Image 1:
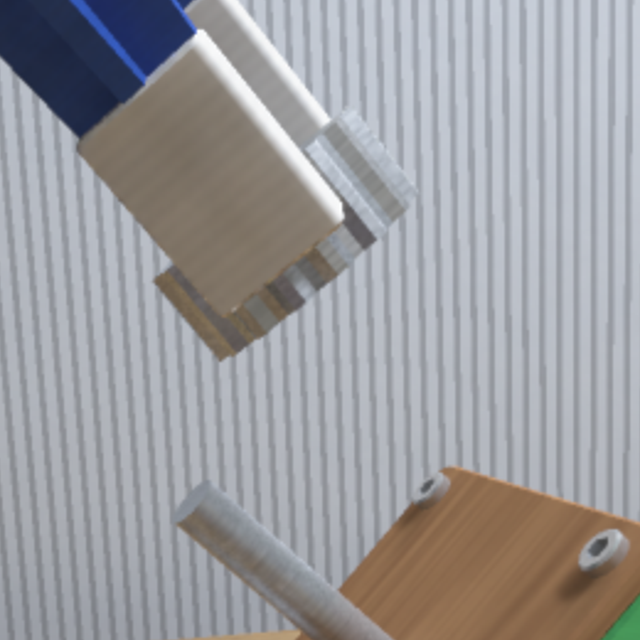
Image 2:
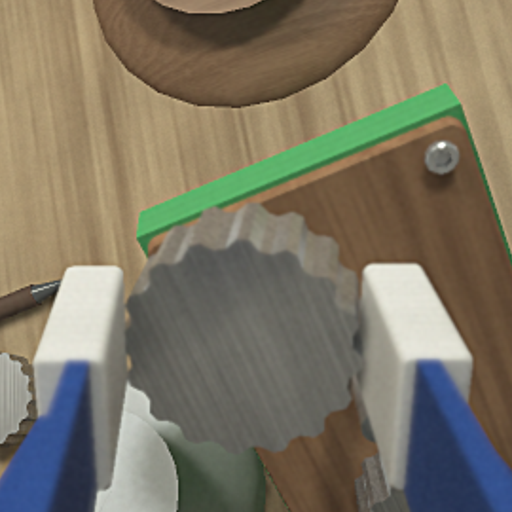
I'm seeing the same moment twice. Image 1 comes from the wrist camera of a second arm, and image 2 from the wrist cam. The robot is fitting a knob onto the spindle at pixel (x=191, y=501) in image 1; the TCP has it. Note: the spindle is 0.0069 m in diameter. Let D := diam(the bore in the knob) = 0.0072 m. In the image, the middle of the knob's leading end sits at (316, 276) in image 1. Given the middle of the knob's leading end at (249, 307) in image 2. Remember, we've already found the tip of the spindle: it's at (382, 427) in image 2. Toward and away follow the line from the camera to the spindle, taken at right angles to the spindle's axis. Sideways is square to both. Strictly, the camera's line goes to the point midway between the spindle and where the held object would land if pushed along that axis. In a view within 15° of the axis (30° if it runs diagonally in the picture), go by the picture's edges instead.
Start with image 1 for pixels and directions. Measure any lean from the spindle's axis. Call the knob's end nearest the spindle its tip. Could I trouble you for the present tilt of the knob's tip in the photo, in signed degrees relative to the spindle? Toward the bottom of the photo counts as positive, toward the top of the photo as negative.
+8°
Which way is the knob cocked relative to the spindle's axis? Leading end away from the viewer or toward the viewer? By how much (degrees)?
7° toward
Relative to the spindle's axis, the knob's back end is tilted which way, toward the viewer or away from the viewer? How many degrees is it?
7° away
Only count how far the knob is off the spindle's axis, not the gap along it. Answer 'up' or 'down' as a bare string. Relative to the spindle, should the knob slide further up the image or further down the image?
down
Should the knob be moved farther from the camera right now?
No
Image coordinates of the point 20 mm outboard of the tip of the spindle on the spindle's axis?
(69, 396)
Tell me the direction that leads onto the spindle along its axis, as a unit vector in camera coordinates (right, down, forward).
[0.74, 0.61, 0.29]
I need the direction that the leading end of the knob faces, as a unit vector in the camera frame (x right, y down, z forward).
[0.65, 0.73, 0.19]
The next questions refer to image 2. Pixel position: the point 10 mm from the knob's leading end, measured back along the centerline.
(241, 340)
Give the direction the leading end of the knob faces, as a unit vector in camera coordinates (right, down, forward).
[0.17, -0.41, 0.90]
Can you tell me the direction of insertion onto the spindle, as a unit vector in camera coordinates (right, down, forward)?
[0.02, -0.50, 0.87]
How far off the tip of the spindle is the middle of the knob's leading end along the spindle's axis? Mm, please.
3.8 mm
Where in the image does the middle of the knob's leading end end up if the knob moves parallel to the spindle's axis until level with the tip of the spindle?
(247, 294)
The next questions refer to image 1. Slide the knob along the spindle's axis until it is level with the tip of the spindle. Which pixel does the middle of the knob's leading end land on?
(337, 296)
